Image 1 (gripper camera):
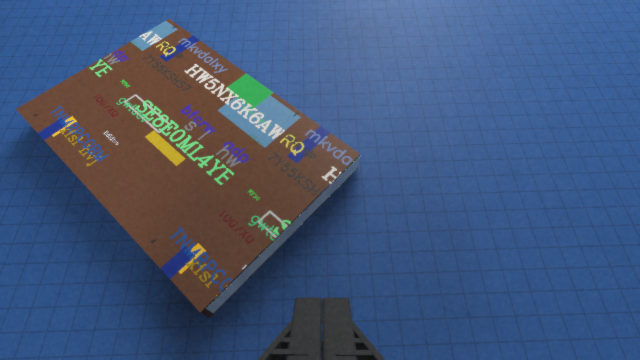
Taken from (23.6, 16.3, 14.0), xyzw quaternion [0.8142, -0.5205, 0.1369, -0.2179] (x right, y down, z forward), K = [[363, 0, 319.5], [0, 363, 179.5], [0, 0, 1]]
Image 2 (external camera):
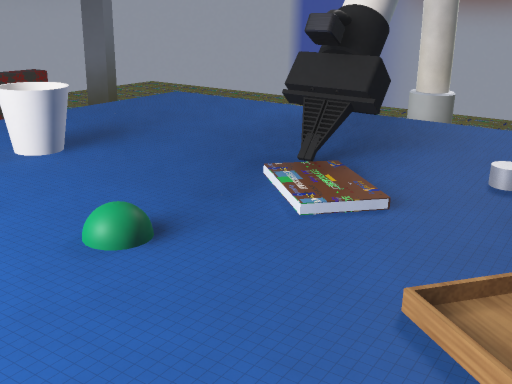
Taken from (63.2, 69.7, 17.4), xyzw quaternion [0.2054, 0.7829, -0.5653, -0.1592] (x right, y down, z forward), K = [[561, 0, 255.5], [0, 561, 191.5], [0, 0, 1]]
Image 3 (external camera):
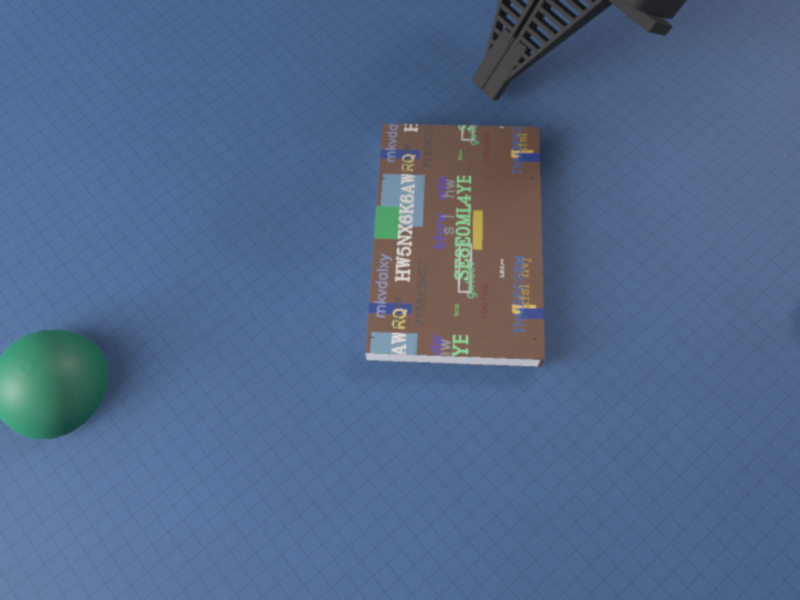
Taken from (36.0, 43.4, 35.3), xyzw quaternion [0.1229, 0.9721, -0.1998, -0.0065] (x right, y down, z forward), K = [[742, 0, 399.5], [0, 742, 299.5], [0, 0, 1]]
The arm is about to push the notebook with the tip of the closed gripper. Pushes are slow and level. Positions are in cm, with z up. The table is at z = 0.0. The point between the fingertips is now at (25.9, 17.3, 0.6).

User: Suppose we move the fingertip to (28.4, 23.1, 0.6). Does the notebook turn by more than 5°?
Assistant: No.

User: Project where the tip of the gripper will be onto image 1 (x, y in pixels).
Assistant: (221, 188)
